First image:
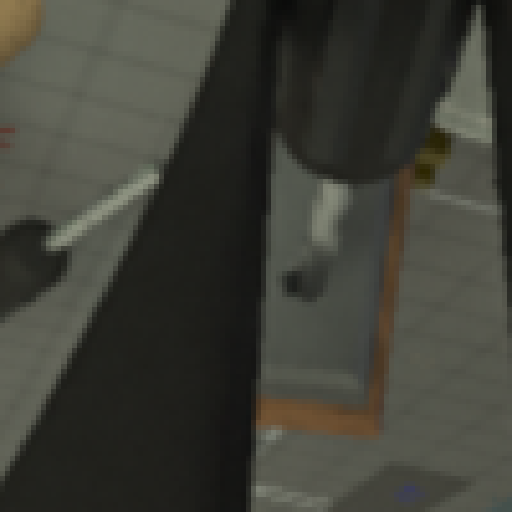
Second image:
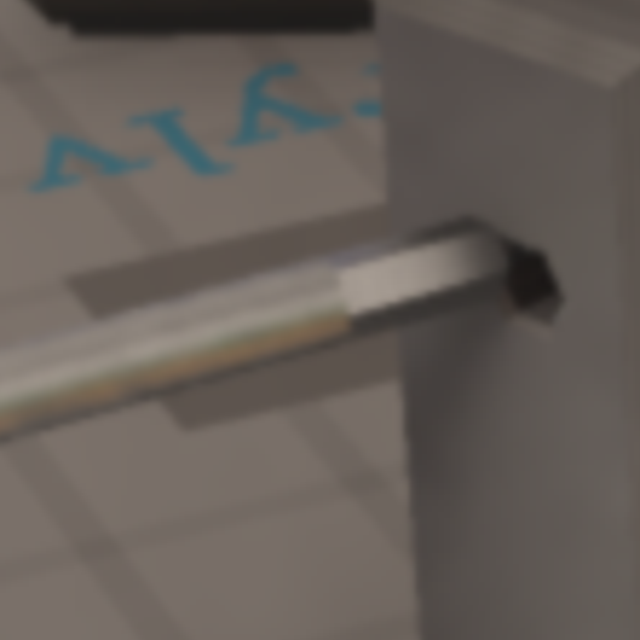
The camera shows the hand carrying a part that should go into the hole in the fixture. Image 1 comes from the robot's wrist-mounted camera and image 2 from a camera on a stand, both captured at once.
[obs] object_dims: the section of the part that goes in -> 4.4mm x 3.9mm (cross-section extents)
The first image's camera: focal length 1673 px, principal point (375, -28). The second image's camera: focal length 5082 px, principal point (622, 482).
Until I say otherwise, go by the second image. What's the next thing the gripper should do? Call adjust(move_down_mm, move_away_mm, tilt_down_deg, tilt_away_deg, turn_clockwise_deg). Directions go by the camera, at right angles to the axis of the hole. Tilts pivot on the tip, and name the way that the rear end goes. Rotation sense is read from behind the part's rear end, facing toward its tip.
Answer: adjust(2.3, -0.9, 9, -6, 4)
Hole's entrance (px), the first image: (298, 281)
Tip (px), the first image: (310, 289)
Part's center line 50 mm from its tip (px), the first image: (339, 165)
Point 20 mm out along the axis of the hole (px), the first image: (282, 223)
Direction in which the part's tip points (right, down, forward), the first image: [-0.10, 0.46, 0.88]
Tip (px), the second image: (488, 255)
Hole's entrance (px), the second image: (525, 287)
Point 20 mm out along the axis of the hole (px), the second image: (238, 435)
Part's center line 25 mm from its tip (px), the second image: (65, 376)
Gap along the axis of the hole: 0 mm
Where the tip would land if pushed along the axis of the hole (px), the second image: (495, 252)
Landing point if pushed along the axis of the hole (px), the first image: (310, 291)
